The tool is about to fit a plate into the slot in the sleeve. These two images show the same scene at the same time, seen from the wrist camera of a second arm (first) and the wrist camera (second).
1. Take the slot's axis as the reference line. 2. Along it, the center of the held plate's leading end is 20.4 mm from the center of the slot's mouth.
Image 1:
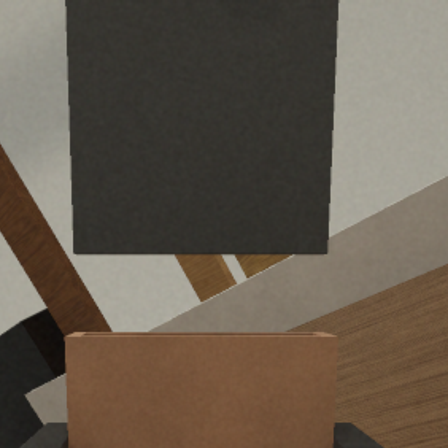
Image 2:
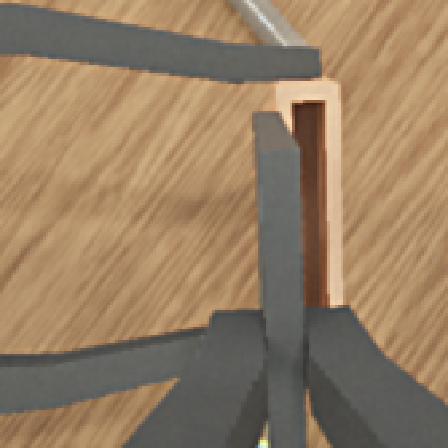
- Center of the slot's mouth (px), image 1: (200, 334)
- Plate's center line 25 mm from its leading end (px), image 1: (200, 146)
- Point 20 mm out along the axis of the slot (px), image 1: (200, 258)
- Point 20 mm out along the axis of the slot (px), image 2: (317, 241)
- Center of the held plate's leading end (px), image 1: (200, 254)
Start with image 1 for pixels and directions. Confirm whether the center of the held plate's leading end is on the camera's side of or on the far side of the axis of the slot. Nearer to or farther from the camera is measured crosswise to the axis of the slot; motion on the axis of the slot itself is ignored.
Camera's side
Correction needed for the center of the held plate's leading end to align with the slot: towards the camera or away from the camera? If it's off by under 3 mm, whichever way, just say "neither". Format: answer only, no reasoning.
Away
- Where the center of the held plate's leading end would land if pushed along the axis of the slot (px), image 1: (199, 338)
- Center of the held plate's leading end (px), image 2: (270, 241)
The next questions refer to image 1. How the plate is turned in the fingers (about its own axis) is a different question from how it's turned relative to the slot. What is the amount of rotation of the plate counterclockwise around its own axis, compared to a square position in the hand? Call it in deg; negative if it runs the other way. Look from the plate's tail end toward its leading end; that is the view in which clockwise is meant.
0
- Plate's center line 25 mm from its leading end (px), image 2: (273, 266)
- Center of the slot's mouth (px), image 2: (311, 224)
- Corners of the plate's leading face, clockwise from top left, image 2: (252, 111), (279, 110), (287, 362), (261, 363)
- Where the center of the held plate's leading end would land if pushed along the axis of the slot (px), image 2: (267, 224)
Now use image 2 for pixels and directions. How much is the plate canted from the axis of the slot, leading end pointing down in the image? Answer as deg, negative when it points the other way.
0
